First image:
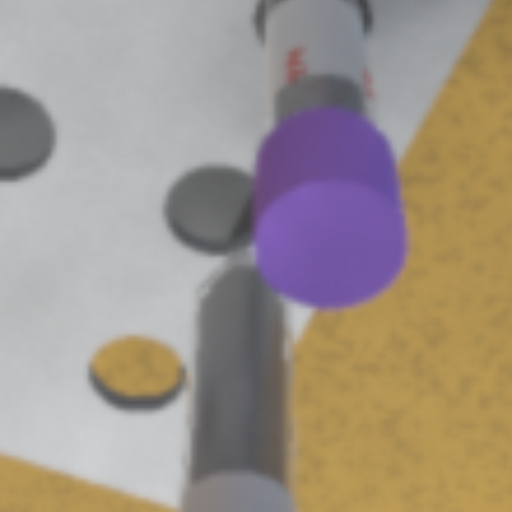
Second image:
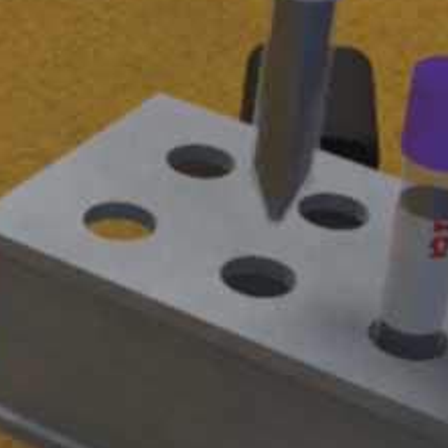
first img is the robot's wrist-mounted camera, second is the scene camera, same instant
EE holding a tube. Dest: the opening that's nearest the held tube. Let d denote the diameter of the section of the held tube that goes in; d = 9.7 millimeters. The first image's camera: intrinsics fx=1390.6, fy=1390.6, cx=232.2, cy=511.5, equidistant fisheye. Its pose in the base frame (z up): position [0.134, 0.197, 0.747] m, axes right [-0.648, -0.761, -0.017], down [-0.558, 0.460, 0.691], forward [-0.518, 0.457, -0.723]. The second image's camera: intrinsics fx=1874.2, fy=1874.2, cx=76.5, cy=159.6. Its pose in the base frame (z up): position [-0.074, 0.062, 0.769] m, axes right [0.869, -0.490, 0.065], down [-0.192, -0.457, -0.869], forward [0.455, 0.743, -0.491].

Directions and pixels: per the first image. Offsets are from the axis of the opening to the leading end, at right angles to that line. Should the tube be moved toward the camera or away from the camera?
away from the camera
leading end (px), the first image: (242, 258)
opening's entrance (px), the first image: (217, 211)
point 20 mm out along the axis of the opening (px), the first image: (212, 316)
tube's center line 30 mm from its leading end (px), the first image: (238, 451)
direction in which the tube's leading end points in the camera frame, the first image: [0.02, -0.69, 0.72]
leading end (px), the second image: (274, 222)
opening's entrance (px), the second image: (258, 276)
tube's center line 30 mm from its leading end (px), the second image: (299, 39)
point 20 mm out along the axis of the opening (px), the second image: (273, 162)
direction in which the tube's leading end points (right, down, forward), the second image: [-0.07, 0.87, 0.49]
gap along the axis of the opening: 11.6 mm
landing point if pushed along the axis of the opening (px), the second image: (265, 288)
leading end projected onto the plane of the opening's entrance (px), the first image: (243, 200)
